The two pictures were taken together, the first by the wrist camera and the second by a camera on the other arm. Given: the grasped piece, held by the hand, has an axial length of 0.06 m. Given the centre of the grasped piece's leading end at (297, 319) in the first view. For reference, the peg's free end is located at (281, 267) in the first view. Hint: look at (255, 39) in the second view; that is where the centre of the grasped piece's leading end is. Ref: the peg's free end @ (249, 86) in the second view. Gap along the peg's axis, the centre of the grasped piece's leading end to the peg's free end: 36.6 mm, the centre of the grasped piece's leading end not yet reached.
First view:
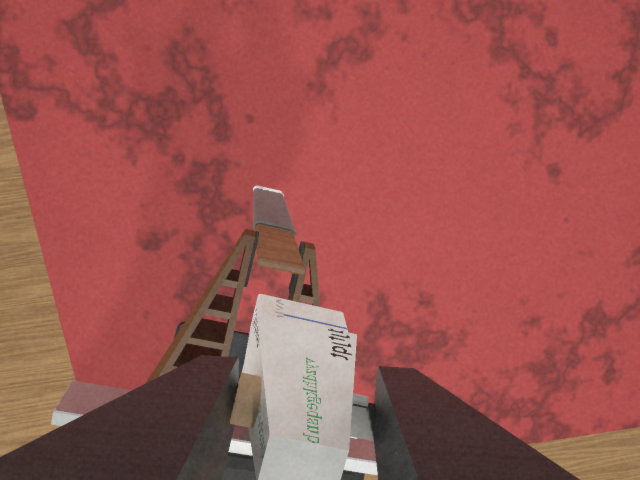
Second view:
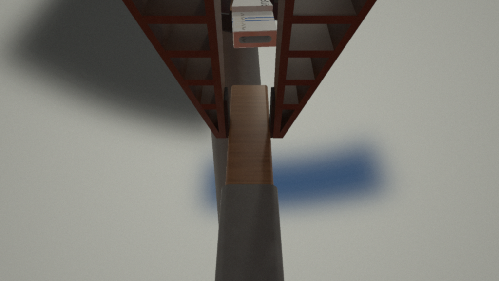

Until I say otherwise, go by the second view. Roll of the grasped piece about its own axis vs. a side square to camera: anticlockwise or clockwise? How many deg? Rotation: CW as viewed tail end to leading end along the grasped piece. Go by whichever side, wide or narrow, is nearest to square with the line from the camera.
Anticlockwise, 8°
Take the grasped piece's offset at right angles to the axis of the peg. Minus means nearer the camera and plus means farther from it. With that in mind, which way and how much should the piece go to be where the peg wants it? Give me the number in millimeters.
+2.5 mm
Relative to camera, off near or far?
Near
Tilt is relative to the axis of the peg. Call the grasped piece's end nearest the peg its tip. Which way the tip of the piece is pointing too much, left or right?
It points too much to the right.
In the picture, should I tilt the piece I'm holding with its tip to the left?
Yes
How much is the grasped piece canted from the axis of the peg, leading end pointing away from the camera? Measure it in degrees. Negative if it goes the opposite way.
1
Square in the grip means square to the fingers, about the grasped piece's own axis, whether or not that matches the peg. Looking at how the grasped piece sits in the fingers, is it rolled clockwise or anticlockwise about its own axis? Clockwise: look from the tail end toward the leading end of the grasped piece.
Clockwise
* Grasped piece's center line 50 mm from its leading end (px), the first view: (301, 428)
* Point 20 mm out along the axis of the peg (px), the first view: (284, 286)
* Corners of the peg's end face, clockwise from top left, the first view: (260, 260), (303, 269), (302, 273), (259, 264)
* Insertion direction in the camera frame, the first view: [-0.11, -0.22, 0.97]
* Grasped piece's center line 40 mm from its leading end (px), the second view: (250, 5)
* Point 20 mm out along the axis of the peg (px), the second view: (249, 61)
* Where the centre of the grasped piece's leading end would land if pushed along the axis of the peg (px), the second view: (256, 81)
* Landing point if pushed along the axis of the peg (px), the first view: (288, 277)
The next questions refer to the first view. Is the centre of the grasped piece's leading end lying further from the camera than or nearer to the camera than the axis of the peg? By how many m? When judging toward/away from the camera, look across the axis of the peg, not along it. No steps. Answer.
Further, 0.0035 m
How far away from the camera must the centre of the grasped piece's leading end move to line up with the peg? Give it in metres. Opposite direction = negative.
-0.0035
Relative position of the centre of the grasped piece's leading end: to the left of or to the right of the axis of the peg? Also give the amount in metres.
Right, 0.0015 m
